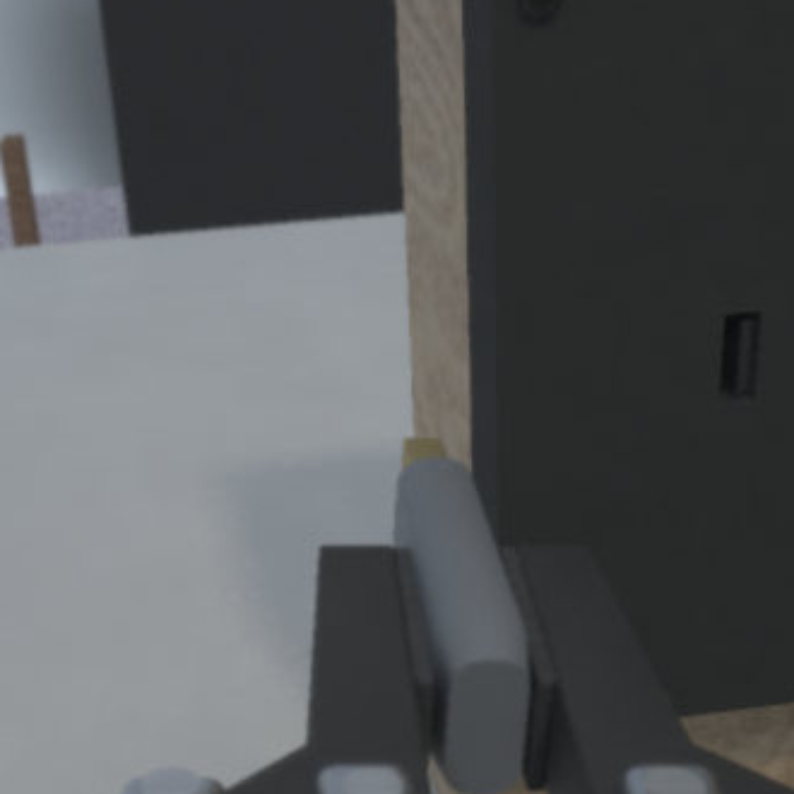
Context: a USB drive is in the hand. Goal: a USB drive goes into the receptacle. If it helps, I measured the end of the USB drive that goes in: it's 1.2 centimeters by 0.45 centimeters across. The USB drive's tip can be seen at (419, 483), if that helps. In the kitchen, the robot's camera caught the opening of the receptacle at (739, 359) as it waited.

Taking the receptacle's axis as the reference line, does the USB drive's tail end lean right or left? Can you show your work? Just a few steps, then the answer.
Tip at (419, 483)
50 mm back along its center line: (480, 709)
If it were straight, that would be at (523, 702)
The difference has a component of 41.7 px left
At about 10.7 px/mm, that's 41.7 / 10.7 = 3.9 mm
Its tail end leans asin(3.9 / 50) = 4° that way, so its tip points right
Final answer: left
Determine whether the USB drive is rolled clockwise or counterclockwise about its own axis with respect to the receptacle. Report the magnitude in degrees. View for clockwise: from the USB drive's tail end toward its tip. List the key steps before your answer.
Across its tip, its midline runs from (400, 483) to (437, 483)
Matched to the receptacle, that would run from (400, 484) to (437, 481)
So it's rolled about 5° clockwise
Final answer: clockwise, 5°
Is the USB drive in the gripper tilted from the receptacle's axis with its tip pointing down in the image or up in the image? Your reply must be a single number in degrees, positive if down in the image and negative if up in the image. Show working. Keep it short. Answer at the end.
Tip at (419, 483)
50 mm back along its center line: (480, 709)
If it were straight, that would be at (523, 702)
The difference has a component of 5.2 px down in the image
At about 9.27 px/mm, that's 5.2 / 9.27 = 0.6 mm
Its tail end leans asin(0.6 / 50) = 1° that way, so its tip points up in the image
Final answer: -1
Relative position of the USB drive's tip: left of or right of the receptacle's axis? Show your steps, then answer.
Tip at (419, 483), receptacle at (739, 359)
Gap along the axis ≈ 12.6 mm
Pushed straight in, it lands at (400, 443)
Its miss has a component of 332.8 px left
Scale that way ≈ 7.6 px/mm
Offset = 332.8 / 7.6 = 43.8 mm
Final answer: left
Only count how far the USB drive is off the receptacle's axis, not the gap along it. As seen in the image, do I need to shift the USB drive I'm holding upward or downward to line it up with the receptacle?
upward
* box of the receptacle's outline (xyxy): [718, 310, 761, 406]
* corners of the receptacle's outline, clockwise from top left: (724, 314), (761, 310), (754, 402), (718, 406)
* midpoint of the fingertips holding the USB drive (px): (451, 597)
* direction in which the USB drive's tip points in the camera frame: [-0.04, -0.48, 0.88]
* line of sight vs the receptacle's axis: 30°
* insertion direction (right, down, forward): [-0.12, -0.47, 0.88]
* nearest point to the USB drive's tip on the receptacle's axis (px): (779, 393)
